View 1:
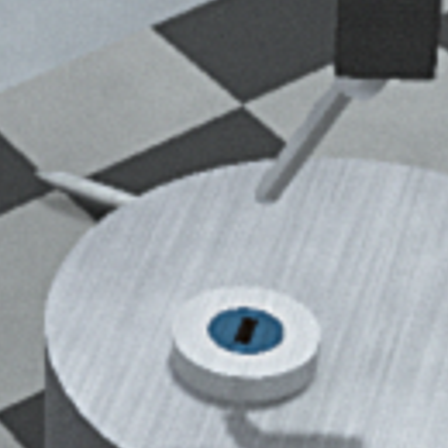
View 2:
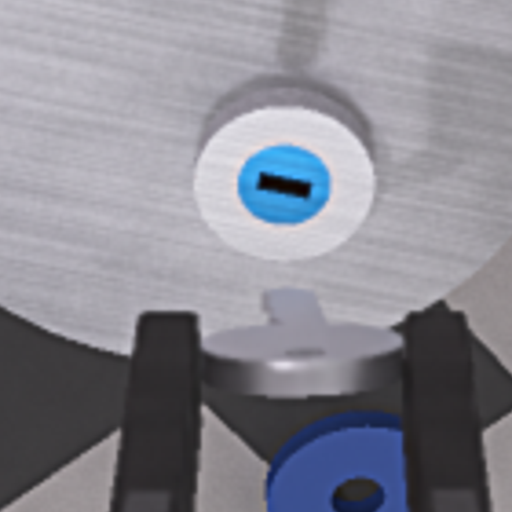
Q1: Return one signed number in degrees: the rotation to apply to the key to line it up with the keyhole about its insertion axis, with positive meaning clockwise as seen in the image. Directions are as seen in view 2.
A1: 13

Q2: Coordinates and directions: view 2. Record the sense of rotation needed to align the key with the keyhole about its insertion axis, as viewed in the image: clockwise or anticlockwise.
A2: clockwise

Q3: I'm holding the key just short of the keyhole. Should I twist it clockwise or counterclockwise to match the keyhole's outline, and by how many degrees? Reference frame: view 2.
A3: Clockwise, 13 degrees.

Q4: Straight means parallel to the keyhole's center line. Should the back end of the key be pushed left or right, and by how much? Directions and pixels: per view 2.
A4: Left, 3°

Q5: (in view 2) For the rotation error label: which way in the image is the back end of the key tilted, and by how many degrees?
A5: Right, 3°

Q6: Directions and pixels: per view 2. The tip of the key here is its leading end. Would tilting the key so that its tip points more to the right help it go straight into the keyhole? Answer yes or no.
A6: yes

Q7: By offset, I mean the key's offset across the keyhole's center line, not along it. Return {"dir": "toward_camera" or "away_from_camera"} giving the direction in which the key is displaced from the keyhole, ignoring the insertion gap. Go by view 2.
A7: {"dir": "toward_camera"}

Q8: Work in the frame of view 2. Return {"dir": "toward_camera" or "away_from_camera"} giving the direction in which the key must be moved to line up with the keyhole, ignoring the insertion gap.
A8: {"dir": "away_from_camera"}

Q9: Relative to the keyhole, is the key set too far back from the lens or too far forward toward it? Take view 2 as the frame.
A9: Too far forward toward the lens, 1.2 mm.

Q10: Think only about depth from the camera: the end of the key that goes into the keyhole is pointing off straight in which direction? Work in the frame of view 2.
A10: Away from the camera

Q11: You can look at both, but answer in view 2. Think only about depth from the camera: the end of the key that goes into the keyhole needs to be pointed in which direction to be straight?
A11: Toward the camera

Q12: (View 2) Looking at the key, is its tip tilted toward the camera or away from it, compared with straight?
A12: away
